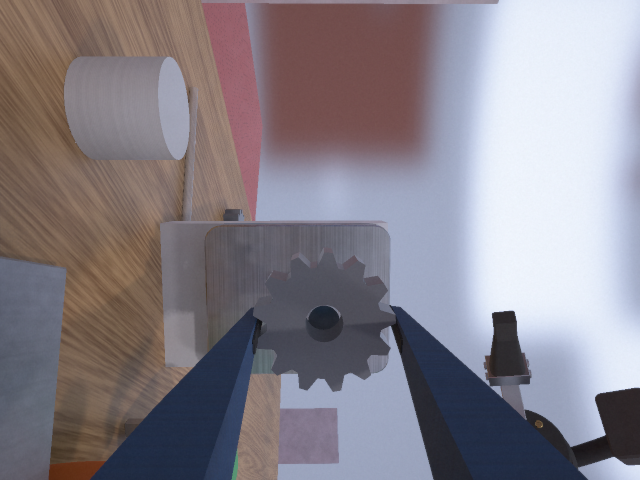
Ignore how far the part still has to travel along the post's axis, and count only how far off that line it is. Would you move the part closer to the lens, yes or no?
No

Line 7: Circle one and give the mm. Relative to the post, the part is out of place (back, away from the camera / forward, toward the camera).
Forward, toward the camera, 4 mm
